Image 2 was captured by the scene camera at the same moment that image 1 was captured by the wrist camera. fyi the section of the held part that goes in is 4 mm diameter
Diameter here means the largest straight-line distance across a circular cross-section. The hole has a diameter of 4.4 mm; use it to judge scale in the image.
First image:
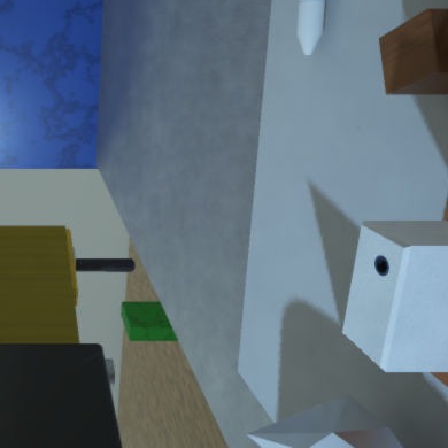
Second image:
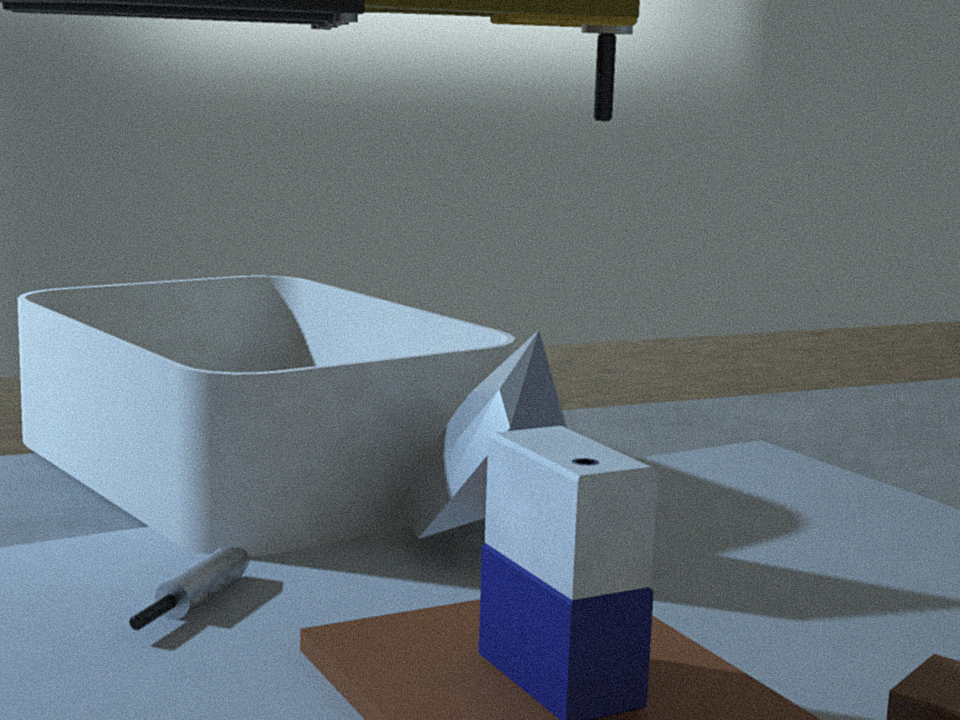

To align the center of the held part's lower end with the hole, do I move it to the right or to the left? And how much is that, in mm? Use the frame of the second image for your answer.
Left, 0.2 mm
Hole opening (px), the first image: (381, 265)
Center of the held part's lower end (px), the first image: (133, 265)
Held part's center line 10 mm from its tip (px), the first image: (100, 265)
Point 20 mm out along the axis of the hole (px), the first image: (315, 265)
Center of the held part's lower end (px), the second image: (602, 121)
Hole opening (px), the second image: (585, 461)
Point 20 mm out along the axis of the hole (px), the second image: (589, 373)
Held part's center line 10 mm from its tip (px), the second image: (605, 72)
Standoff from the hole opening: 74.5 mm
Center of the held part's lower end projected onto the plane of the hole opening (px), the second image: (586, 461)
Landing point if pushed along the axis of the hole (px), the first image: (381, 265)
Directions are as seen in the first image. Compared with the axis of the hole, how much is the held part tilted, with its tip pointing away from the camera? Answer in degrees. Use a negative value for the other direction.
0.2
